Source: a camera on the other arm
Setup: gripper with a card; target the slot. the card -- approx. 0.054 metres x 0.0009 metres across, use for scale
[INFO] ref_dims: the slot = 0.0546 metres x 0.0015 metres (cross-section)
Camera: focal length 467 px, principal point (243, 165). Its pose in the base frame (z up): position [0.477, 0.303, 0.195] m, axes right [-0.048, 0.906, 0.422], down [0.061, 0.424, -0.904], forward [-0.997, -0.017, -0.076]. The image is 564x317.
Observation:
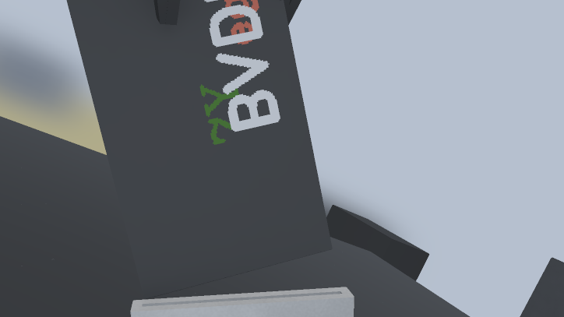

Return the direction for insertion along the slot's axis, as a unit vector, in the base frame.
[-0.11, 0.42, -0.90]
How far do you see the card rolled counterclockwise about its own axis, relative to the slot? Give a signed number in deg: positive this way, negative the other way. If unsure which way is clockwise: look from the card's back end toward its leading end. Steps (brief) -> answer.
Across its leading end, its midline runs from (149, 297) to (327, 250)
Matched to the slot, that would run from (149, 296) to (328, 251)
So it's rolled about 2° counterclockwise
Answer: 2
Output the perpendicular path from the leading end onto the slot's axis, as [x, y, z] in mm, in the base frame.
[4.2, 1.2, 0.1]
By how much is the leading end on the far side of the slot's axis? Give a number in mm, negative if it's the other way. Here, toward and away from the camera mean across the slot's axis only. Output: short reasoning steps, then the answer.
Leading end at (240, 273), slot at (244, 298)
Gap along the axis ≈ 5.5 mm
Pushed straight in, it lands at (240, 291)
Its miss has a component of 6.8 px away from the camera
Scale that way ≈ 1.6 px/mm
Offset = 6.8 / 1.6 = 4.2 mm
Answer: 4.2
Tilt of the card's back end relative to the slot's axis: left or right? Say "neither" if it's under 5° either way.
Left
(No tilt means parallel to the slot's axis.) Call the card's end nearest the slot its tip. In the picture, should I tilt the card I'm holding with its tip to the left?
Yes
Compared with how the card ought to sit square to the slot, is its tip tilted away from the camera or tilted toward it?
Toward it
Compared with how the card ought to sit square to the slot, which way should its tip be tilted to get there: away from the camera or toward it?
Away from the camera
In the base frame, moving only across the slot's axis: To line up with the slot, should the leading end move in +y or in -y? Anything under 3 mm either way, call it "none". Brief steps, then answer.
Move right ≈ 0.9 mm, along [-0.05, 0.90, 0.43]
Move away from the camera ≈ -4.2 mm, along [-0.99, -0.09, 0.07]
y: 0.9 × 0.9 + -4.2 × -0.09 = 1.2 mm
Answer: none
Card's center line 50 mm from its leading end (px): (200, 96)
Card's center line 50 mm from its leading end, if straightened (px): (239, 91)
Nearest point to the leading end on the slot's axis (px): (244, 279)
